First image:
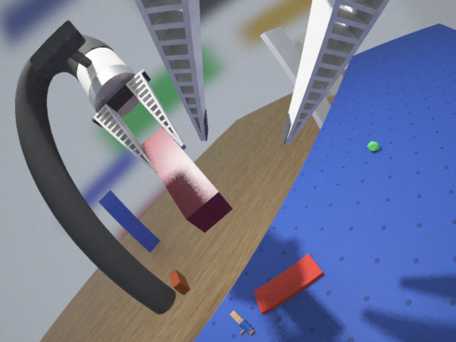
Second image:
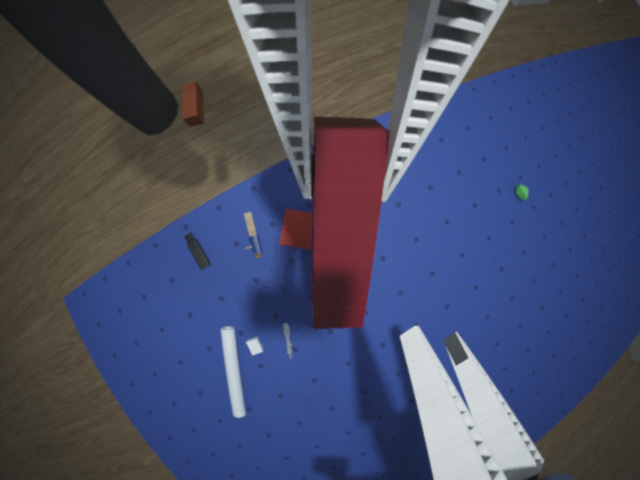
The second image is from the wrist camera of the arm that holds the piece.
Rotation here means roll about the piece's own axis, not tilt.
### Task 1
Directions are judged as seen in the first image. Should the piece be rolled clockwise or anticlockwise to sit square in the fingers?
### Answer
Anticlockwise
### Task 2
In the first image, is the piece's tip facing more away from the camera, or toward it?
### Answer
Toward
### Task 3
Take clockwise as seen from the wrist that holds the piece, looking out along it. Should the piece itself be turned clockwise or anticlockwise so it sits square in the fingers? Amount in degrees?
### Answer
4 degrees clockwise
